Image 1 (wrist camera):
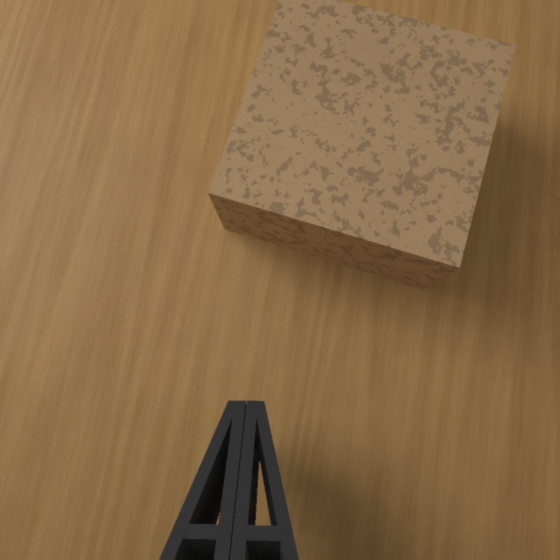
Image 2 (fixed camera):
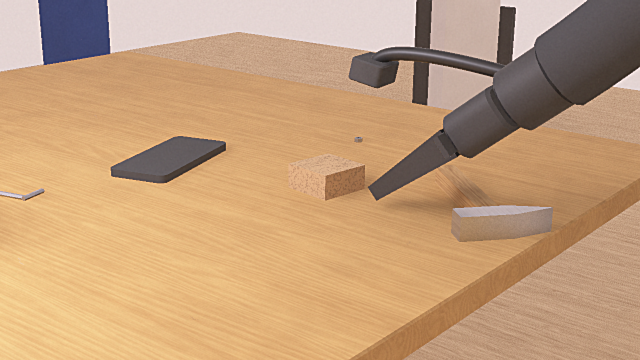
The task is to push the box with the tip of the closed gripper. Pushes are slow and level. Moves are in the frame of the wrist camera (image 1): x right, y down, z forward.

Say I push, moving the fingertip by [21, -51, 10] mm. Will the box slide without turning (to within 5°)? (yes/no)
yes

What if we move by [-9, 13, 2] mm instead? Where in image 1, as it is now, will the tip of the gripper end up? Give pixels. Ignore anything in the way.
[210, 473]

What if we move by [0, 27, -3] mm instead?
[247, 541]
